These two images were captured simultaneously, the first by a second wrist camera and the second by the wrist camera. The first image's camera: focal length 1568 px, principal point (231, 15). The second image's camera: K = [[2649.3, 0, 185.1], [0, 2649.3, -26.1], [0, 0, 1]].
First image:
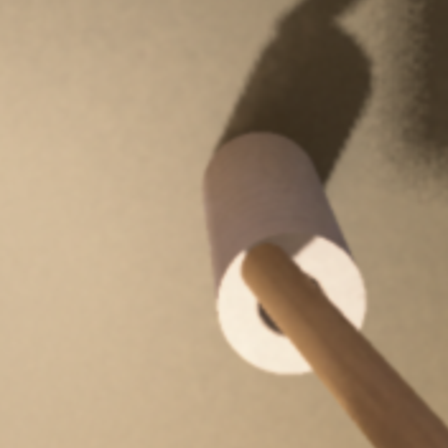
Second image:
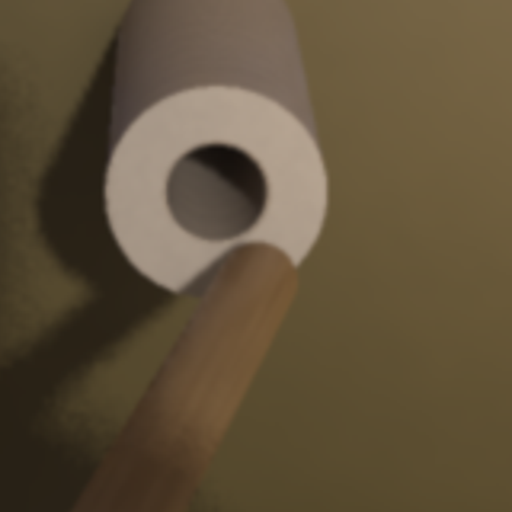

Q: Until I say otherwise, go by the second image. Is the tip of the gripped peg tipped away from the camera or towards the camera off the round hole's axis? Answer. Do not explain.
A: Away

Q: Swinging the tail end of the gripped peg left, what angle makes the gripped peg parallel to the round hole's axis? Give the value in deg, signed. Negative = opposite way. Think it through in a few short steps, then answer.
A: Tip at (259, 278)
30 mm back along its center line: (150, 473)
If it were straight, that would be at (281, 488)
The difference has a component of 129.3 px left
At about 21.88 px/mm, that's 129.3 / 21.88 = 5.9 mm
Its tail end leans asin(5.9 / 30) = 11° that way, so its tip points right
So: -11

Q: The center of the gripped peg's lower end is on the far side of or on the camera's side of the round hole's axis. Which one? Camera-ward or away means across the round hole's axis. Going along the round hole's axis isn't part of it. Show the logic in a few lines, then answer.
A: The second image: tip at (259, 278), round hole at (216, 193)
The first image: tip at (265, 268), round hole at (291, 303)
Let g be the gap along the axis, d the offset away from the second image's camera, and s the offset to the right in the second image
s ≈ 2.1 mm
In the second image it looks 4.9 mm out along the axis: 0.29 g + 0.96 d - 0.02 s = 4.9
In the first image it looks -3.4 mm out along the axis: 0.35 g - 0.92 d - 0.15 s = -3.4
Solving: g = 2.6 mm, d = 4.4 mm
So: Far side
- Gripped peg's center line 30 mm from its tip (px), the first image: (392, 416)
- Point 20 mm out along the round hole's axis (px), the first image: (317, 397)
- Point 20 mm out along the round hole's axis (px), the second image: (223, 308)
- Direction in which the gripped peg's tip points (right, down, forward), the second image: [0.19, -0.19, 0.96]
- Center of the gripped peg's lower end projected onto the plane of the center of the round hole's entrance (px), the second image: (258, 263)
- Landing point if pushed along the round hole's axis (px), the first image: (263, 257)

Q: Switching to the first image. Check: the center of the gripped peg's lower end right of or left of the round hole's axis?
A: Left

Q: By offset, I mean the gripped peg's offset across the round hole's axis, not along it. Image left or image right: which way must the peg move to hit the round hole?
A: Image right
